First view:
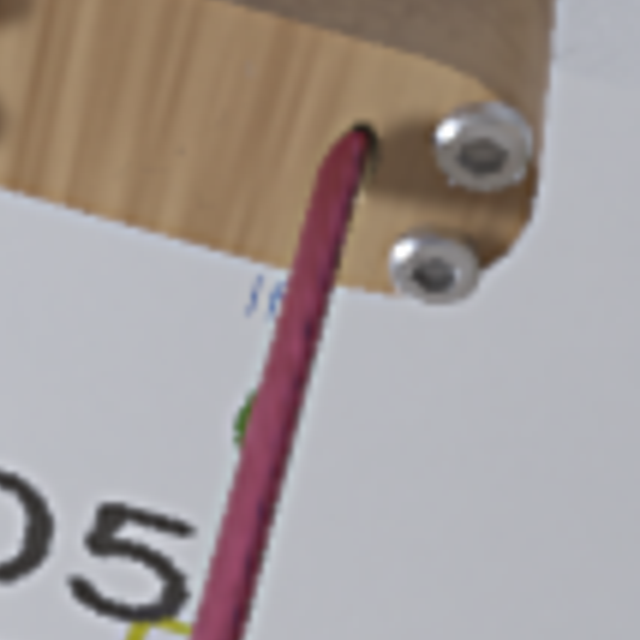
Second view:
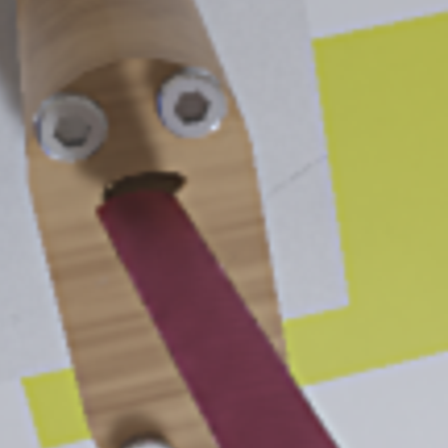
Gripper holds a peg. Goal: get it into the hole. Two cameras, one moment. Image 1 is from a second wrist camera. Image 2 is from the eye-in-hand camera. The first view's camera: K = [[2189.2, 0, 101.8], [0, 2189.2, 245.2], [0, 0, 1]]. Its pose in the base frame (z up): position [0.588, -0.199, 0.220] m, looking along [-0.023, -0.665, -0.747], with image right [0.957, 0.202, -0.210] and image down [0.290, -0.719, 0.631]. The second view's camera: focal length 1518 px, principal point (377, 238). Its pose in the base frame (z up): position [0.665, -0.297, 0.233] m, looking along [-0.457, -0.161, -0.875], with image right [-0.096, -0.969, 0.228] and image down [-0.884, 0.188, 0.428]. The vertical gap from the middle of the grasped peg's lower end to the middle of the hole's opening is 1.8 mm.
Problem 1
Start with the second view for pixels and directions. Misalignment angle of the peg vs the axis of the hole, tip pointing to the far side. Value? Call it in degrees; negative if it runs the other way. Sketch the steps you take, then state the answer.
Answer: Tip at (136, 205)
30 mm back along its center line: (219, 346)
If it were straight, that would be at (168, 352)
The difference has a component of 7.7 px to the far side
At about 10.32 px/mm, that's 7.7 / 10.32 = 0.7 mm
Its back end leans asin(0.7 / 30) = 1° that way, so its tip points to the near side
=> -1

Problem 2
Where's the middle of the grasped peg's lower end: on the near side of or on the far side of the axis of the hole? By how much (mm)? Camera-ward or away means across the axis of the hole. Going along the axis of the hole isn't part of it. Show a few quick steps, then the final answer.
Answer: The second view: tip at (136, 205), hole at (144, 188)
The first view: tip at (341, 167), hole at (352, 167)
Let g be the gap along the axis, d the offset away from the second view's camera, and s the offset to the right in the second view
s ≈ -1.1 mm
In the second view it looks 1.5 mm out along the axis: 0.41 g + 0.91 d + 0.01 s = 1.5
In the first view it looks 0.2 mm out along the axis: 0.62 g - 0.07 d + 0.78 s = 0.2
Solving: g = 1.8 mm, d = 0.8 mm
=> 0.8 mm to the far side

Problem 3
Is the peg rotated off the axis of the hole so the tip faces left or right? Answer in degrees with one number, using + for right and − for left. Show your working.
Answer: Tip at (136, 205)
30 mm back along its center line: (219, 346)
If it were straight, that would be at (168, 352)
The difference has a component of 51.1 px right
At about 11.95 px/mm, that's 51.1 / 11.95 = 4.3 mm
Its back end leans asin(4.3 / 30) = 8° that way, so its tip points left
=> -8

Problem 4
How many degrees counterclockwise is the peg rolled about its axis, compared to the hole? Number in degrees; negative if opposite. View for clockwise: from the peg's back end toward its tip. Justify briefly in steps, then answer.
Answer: Across its tip, its midline runs from (96, 211) to (176, 199)
Matched to the hole, that would run from (97, 216) to (175, 194)
So it's rolled about 7° clockwise
=> -7
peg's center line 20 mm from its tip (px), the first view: (286, 373)
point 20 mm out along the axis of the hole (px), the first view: (315, 345)
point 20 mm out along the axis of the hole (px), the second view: (164, 277)
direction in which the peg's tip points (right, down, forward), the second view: [-0.37, -0.41, 0.83]
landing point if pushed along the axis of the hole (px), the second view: (135, 198)
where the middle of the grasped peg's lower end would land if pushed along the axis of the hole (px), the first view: (344, 153)
